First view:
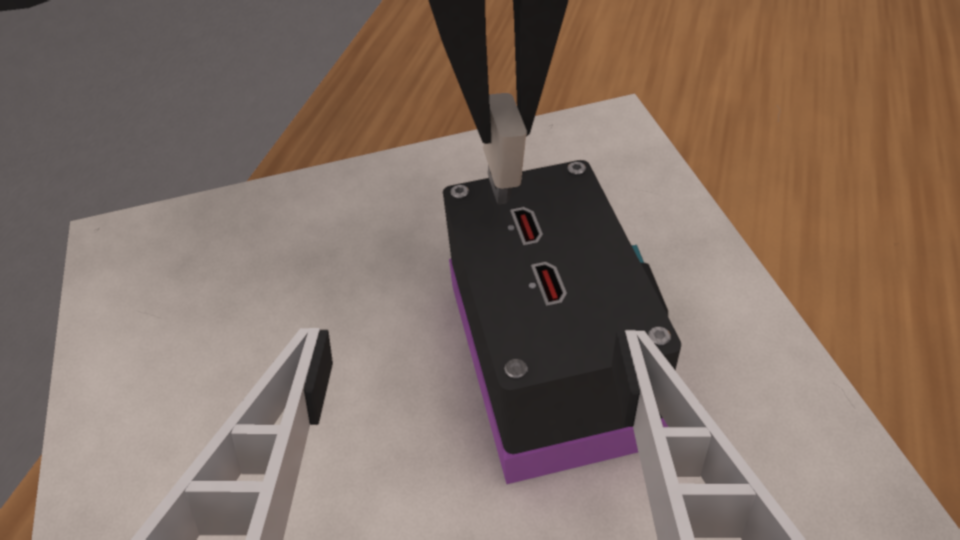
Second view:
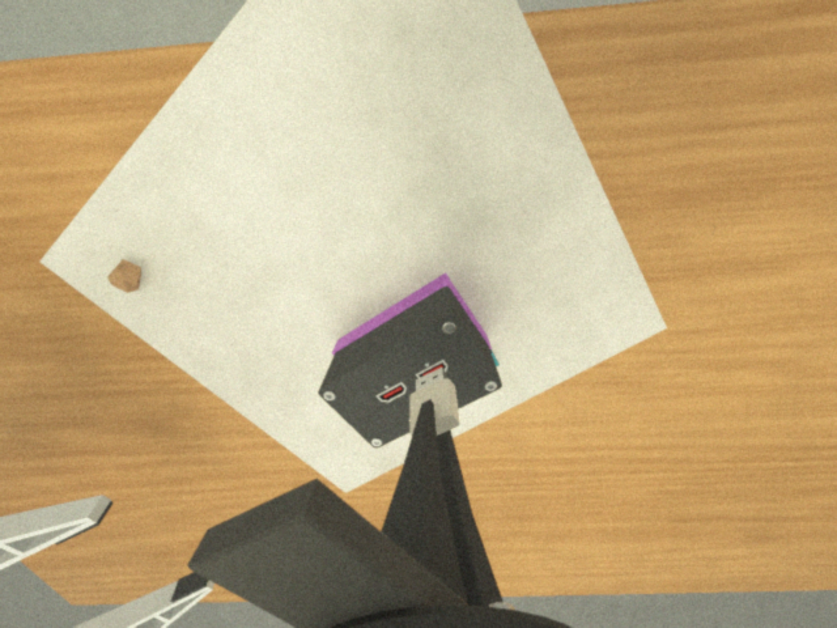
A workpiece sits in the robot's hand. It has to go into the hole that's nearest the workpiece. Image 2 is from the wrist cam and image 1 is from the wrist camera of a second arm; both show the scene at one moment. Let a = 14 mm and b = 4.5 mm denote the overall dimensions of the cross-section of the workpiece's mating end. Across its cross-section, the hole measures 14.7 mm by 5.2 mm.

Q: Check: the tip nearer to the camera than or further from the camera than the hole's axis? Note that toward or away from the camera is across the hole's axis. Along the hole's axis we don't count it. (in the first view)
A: further
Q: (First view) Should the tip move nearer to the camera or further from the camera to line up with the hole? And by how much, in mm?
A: nearer, 1.7 mm
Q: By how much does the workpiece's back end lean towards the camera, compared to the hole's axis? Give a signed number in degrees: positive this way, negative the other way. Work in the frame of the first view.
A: 1
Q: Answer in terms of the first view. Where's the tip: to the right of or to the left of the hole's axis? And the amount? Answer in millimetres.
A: left, 8.4 mm
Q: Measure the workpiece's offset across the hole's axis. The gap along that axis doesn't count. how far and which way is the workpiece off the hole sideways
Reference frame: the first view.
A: 8.4 mm left
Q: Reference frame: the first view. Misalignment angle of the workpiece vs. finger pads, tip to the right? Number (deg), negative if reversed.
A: -6
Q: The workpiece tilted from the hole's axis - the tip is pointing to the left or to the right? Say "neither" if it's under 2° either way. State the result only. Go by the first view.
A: left
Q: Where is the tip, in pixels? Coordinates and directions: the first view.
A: (499, 188)
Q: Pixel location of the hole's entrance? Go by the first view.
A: (527, 224)
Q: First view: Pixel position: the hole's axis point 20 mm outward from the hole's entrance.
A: (526, 177)
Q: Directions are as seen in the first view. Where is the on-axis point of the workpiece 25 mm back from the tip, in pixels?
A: (505, 124)
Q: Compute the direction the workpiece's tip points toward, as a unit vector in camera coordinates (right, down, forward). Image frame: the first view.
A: [-0.05, 0.65, 0.76]
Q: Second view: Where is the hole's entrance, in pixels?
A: (433, 372)
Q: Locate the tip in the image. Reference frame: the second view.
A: (431, 376)
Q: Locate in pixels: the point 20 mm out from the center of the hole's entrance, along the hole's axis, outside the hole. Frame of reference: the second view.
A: (434, 398)
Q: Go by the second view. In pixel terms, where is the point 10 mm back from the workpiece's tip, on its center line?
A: (432, 392)
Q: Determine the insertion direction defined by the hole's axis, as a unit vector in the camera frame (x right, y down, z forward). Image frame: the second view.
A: [0.01, -0.46, 0.89]
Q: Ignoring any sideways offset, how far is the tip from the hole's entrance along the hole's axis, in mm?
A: 14.6 mm
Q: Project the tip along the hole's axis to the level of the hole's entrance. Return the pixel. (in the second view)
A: (430, 358)
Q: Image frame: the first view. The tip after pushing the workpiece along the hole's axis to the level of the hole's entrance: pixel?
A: (501, 222)
